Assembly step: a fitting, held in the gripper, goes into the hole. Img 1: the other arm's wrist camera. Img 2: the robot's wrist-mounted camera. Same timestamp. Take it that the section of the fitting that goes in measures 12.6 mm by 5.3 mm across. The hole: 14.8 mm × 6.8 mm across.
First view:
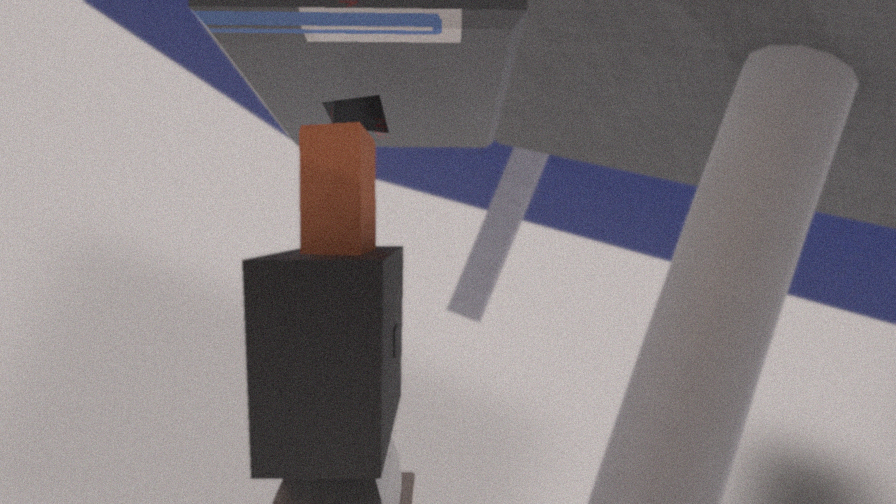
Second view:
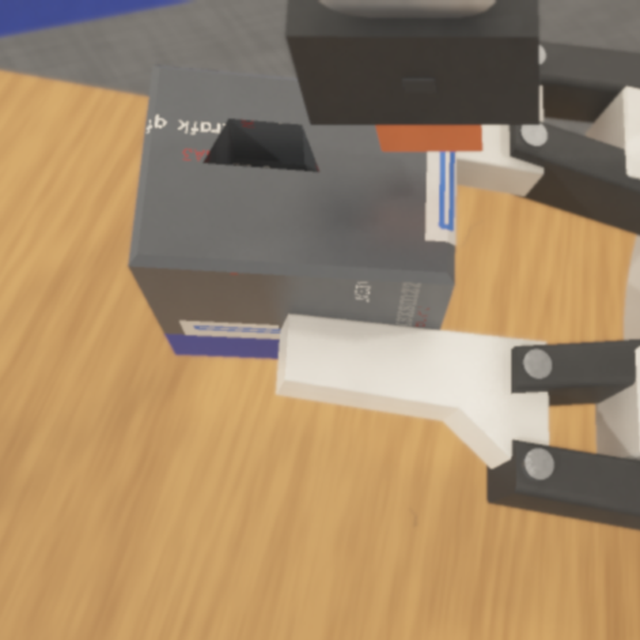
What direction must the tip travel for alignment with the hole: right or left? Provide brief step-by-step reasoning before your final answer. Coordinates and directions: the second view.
Tip at (433, 134), hole at (263, 144)
Gap along the axis ≈ 8.3 mm
Pushed straight in, it lands at (427, 165)
Its miss has a component of 163.8 px right
Scale that way ≈ 7.7 px/mm
Offset = 163.8 / 7.7 = 21.3 mm
Answer: left
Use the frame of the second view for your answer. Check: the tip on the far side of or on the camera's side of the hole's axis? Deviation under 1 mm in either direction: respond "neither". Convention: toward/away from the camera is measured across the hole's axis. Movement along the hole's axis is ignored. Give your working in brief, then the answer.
The second view: tip at (433, 134), hole at (263, 144)
The first view: tip at (338, 131), hole at (356, 115)
Let g be the gap along the axis, d the offset away from the second view's camera, and s the offset to the right in the second view
s ≈ 21.3 mm
In the second view it looks -0.4 mm out along the axis: 0.49 g + 0.86 d - 0.14 s = -0.4
In the first view it looks 1.5 mm out along the axis: 0.95 g + 0.05 d - 0.3 s = 1.5
Solving: g = 8.4 mm, d = -1.8 mm
Answer: camera's side
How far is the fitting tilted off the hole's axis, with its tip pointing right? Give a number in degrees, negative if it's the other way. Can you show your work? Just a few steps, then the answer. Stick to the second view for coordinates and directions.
Tip at (433, 134)
20 mm back along its center line: (419, 37)
If it were straight, that would be at (451, 38)
The difference has a component of 31.5 px left
At about 9.45 px/mm, that's 31.5 / 9.45 = 3.3 mm
Its rear end leans asin(3.3 / 20) = 9° that way, so its tip points right
Answer: 9
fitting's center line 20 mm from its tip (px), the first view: (339, 354)
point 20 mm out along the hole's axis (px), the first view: (353, 280)
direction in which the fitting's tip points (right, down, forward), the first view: [0.00, -1.00, -0.05]
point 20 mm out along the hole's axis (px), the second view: (251, 54)
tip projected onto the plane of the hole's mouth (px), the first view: (340, 41)
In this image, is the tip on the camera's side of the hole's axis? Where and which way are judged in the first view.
yes
